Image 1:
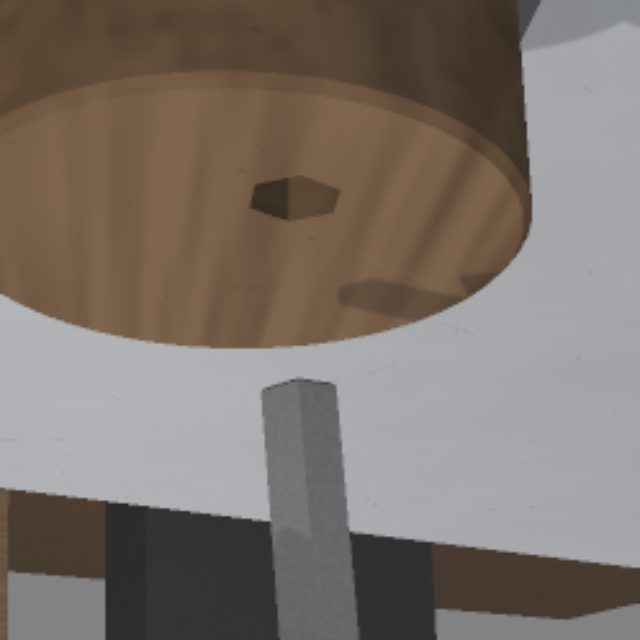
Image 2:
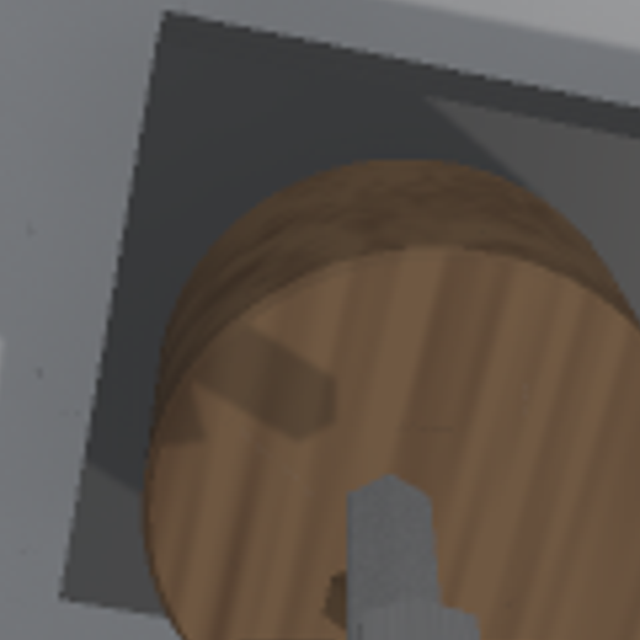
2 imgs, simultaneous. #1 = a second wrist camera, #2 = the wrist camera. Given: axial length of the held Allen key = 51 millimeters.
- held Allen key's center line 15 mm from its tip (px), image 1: [311, 538]
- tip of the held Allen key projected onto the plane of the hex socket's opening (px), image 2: [378, 457]
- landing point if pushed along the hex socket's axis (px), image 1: [295, 274]
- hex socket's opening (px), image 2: [363, 601]
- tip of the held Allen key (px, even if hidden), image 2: [387, 512]
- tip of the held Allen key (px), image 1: [299, 391]
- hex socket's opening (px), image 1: [294, 199]

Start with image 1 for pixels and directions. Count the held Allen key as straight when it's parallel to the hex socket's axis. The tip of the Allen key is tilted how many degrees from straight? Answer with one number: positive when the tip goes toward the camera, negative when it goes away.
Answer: -2°

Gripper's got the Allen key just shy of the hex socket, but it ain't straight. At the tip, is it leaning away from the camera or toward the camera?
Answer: Away
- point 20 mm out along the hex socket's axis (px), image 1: [302, 414]
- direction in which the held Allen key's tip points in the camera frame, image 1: [-0.10, -0.97, 0.23]

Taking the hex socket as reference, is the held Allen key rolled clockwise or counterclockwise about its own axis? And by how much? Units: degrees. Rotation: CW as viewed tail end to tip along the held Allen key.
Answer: 10 degrees counterclockwise

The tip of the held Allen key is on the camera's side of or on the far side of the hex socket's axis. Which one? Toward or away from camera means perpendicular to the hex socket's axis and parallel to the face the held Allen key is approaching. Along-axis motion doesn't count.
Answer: far side

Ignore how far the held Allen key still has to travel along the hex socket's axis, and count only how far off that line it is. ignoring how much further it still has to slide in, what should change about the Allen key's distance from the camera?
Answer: make it closer
